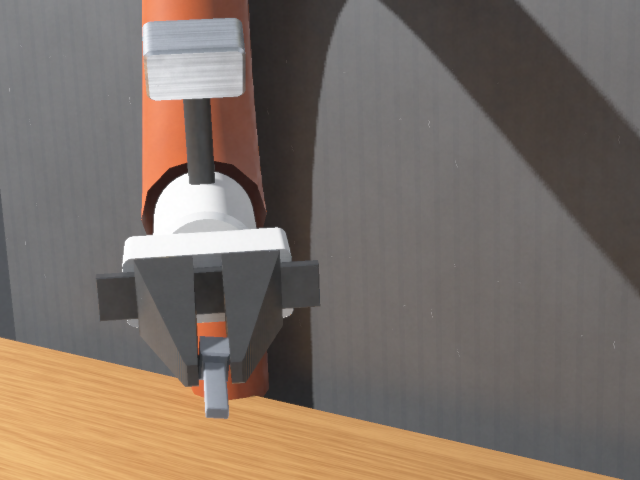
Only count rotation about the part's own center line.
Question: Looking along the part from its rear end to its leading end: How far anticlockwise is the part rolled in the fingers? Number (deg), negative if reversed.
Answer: 8

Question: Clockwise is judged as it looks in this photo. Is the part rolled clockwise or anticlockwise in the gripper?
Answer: Clockwise

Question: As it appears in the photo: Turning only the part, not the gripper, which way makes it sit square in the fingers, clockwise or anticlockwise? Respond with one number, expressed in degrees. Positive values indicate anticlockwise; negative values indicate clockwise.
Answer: 8

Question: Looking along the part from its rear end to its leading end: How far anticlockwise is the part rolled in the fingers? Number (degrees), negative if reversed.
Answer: 8
